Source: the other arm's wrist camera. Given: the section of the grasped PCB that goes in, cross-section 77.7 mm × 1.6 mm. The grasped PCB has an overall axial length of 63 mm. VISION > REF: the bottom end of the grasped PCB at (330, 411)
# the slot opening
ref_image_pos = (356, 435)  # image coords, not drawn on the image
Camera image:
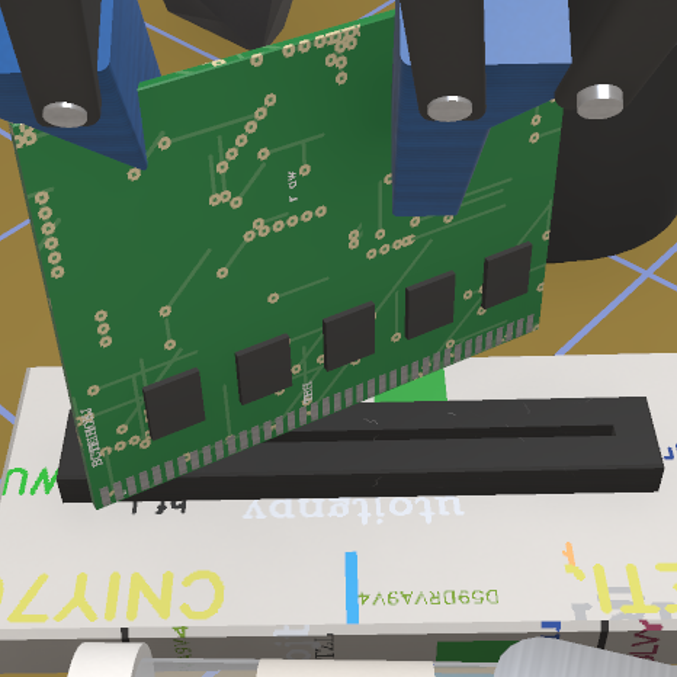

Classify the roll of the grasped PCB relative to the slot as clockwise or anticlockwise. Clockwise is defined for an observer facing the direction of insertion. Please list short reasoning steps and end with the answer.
Across its leading end, its midline runs from (105, 503) to (527, 330)
Matched to the slot, that would run from (90, 416) to (573, 406)
So it's rolled about 29° anticlockwise
Final answer: anticlockwise
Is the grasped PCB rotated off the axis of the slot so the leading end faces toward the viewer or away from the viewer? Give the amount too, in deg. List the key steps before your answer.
If it were straight, the grasped PCB would be seen about 42° from end-on
It's seen about 47° from end-on
Its tail end leans 47 - 42 = 5° away from the viewer, so its leading end points toward the viewer
Final answer: 5 degrees toward
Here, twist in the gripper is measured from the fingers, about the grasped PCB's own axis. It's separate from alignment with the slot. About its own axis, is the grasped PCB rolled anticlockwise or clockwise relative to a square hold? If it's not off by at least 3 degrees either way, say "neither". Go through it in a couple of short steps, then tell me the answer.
Across its leading end, its midline runs from (105, 503) to (527, 330)
Square in the fingers, that would run from (91, 412) to (574, 409)
So it's rolled about 31° anticlockwise
Final answer: anticlockwise
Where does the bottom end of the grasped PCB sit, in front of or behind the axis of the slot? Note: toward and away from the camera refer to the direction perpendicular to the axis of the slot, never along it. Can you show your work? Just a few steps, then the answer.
Leading end at (330, 411), slot at (356, 435)
Gap along the axis ≈ 1.9 mm
Pushed straight in, it lands at (330, 419)
Its miss has a component of 16.4 px away from the viewer
Scale that way ≈ 4.87 px/mm
Offset = 16.4 / 4.87 = 3.4 mm
Final answer: behind
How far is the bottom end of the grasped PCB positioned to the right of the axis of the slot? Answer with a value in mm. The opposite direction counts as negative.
-3.9
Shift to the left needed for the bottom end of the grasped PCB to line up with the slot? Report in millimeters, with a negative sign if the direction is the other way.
-3.9
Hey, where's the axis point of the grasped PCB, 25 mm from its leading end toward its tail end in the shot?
(326, 281)
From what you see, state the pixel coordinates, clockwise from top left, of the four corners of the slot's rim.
(110, 435), (605, 425), (608, 435), (108, 445)
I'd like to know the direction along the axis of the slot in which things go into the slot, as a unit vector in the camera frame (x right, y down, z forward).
[0.04, 0.70, 0.71]
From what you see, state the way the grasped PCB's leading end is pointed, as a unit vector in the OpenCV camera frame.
[0.04, 0.75, 0.66]
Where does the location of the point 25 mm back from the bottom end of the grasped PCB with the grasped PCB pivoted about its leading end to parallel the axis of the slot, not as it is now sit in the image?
(326, 290)
